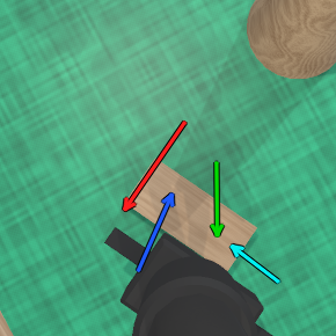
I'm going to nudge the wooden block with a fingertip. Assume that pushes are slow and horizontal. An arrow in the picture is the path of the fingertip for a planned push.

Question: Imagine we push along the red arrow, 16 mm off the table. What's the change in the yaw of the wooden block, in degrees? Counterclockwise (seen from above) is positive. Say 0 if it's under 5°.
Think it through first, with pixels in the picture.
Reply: The push goes from [184, 122] to [125, 209].
In the picture, it goes mostly down.
The center of mass is at [190, 214].
The push's line passes left of the center of mass.
Pushing down, left of the center of mass, turns it counterclockwise.
Answer: 43
